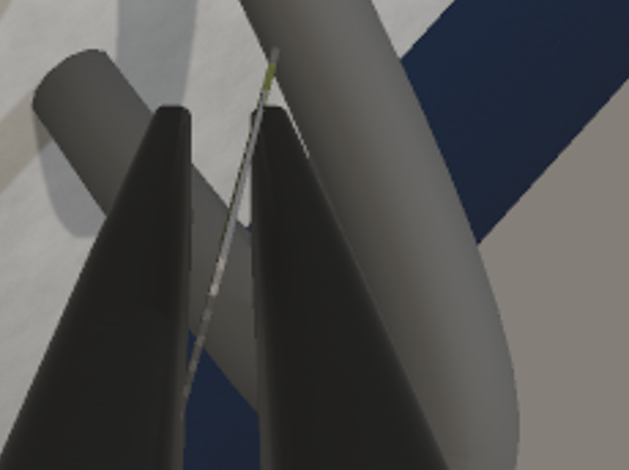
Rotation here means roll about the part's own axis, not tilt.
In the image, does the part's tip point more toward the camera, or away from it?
Away
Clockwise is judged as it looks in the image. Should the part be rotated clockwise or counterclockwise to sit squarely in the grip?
Counterclockwise
